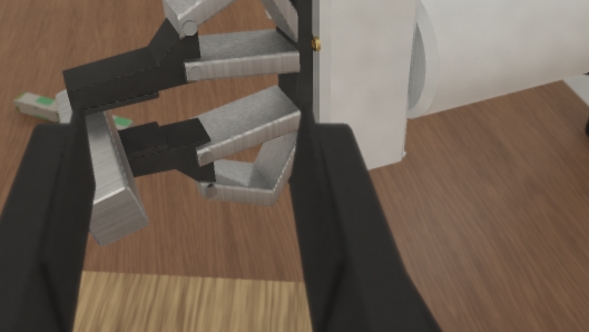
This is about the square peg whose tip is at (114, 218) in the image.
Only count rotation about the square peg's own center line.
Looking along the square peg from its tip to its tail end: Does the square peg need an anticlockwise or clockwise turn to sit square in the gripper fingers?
Clockwise
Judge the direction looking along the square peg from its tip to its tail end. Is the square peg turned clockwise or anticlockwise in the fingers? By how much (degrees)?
14 degrees anticlockwise
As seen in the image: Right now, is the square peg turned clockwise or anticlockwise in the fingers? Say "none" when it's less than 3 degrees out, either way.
Anticlockwise
